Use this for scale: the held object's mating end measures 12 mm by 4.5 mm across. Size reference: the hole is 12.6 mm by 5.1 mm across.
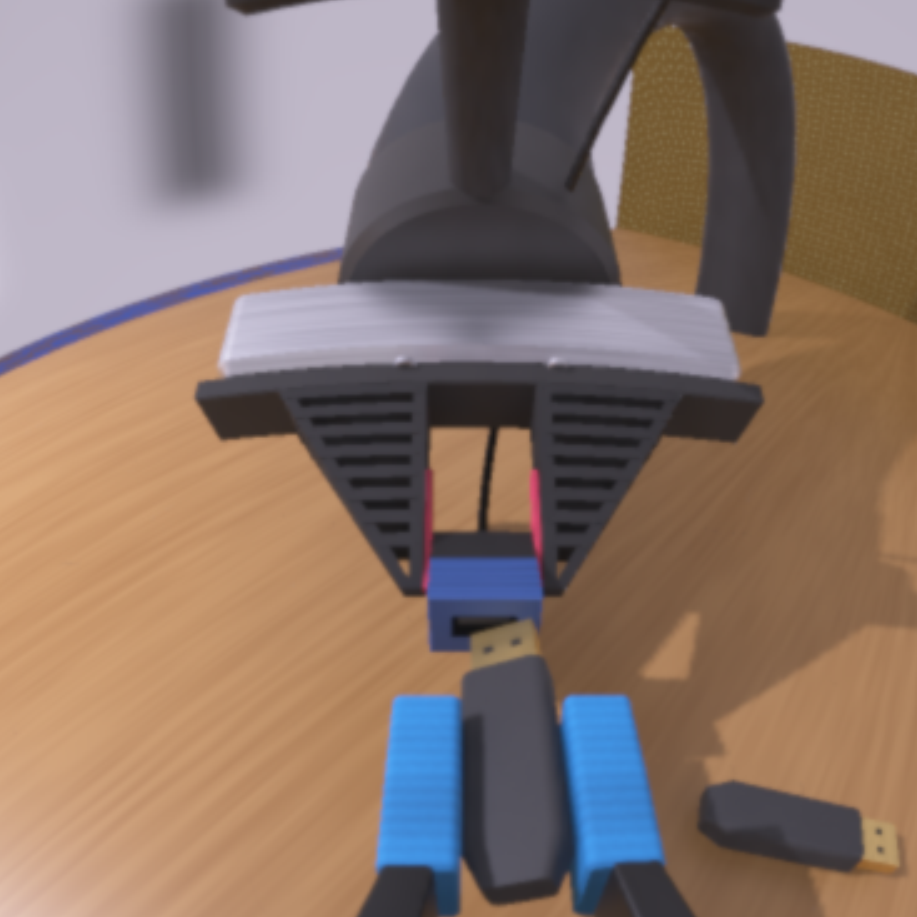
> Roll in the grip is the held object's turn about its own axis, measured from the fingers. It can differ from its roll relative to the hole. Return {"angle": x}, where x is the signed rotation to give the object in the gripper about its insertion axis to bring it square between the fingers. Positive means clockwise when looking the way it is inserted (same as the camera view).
{"angle": 20}
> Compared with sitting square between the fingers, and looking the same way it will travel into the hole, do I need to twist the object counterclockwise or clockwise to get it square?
clockwise
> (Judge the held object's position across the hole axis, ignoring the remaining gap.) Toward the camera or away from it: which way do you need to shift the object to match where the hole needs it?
Toward
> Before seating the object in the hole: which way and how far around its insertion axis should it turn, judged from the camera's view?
clockwise 20°
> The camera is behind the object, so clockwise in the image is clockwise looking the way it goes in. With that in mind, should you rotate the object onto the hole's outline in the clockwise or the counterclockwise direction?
Rotate it in the clockwise direction.
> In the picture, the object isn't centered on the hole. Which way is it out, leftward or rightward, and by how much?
Rightward, 4 mm
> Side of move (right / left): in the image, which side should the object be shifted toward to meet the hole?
Left
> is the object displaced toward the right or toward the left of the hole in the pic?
toward the right
